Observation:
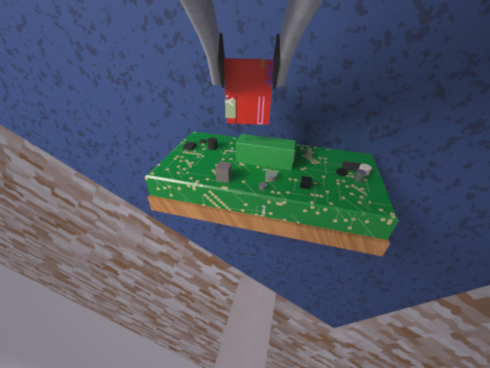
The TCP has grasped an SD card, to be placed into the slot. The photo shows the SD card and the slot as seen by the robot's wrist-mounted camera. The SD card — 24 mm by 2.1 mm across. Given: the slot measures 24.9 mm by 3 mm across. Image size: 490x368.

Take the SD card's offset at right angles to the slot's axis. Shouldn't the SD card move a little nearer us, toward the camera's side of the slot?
No
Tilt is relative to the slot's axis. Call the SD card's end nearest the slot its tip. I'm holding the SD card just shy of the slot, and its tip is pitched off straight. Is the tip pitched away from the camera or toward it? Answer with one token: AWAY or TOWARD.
TOWARD
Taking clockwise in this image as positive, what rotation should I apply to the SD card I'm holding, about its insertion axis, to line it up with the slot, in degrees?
+13°
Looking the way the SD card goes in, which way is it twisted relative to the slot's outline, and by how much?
Counterclockwise, 13°
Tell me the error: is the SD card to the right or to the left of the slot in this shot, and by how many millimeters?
To the left, 11.8 millimeters
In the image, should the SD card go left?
No
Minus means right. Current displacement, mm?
11.8 mm
